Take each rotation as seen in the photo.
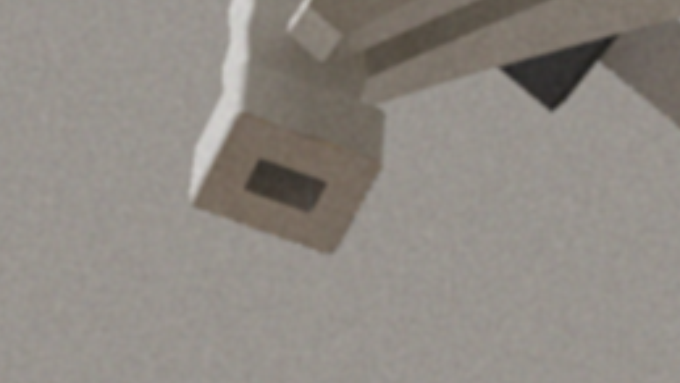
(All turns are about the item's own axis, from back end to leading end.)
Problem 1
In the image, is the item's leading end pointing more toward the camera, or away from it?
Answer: toward
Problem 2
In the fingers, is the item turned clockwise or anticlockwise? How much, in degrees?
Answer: anticlockwise, 7°
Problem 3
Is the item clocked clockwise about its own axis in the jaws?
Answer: no
